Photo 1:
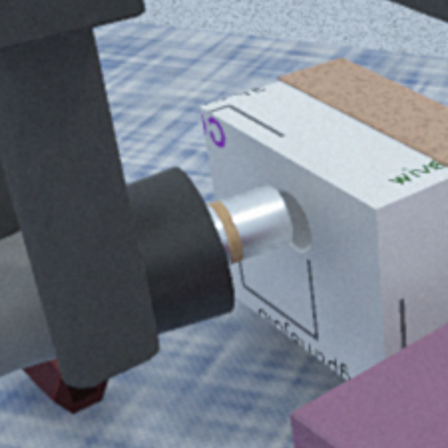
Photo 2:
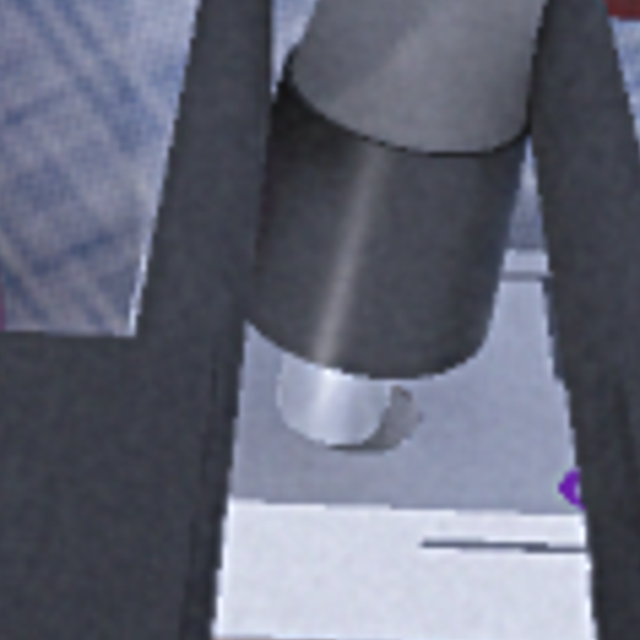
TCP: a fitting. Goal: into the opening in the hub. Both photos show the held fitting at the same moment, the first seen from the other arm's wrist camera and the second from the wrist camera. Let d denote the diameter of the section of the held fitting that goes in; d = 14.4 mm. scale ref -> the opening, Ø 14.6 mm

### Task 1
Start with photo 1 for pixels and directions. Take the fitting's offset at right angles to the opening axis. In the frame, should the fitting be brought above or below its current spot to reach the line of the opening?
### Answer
Below
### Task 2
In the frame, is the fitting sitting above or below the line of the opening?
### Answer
Above
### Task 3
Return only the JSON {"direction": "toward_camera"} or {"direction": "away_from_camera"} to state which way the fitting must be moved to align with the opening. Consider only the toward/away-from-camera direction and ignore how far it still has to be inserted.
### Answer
{"direction": "away_from_camera"}
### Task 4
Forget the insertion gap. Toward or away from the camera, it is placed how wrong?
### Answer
Too much toward the camera
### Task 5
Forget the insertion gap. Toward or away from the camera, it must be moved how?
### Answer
Away from the camera
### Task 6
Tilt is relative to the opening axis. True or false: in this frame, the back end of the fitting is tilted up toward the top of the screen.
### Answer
True
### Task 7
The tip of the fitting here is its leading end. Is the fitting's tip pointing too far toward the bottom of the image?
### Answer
Yes
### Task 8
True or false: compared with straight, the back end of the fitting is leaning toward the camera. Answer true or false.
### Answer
false
